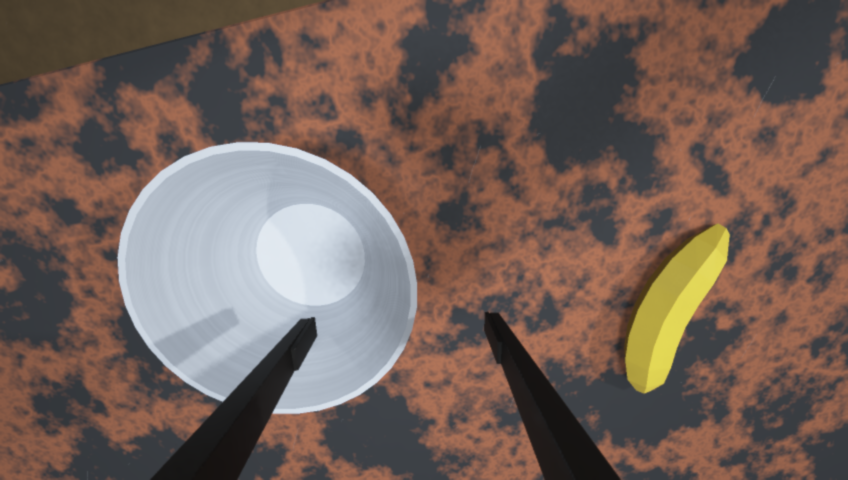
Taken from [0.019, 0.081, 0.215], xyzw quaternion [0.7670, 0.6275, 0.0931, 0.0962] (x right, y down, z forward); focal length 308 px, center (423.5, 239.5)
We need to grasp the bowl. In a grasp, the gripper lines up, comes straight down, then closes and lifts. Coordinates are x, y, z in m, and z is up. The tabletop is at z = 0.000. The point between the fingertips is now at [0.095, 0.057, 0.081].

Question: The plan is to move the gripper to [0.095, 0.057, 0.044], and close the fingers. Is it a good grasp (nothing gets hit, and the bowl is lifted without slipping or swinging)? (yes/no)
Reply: no

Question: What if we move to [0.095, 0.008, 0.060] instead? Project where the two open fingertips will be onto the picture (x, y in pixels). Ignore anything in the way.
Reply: [241, 322] and [388, 317]

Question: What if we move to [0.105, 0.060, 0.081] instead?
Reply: [327, 343] and [492, 338]

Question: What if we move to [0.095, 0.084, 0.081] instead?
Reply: [370, 315] and [537, 310]

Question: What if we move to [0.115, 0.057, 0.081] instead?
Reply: [329, 361] and [489, 356]

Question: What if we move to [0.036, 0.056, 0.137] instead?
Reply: [176, 246] and [490, 237]

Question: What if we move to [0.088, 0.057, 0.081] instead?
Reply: [312, 313] and [482, 308]

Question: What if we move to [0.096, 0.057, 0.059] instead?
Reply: [330, 305] and [475, 301]
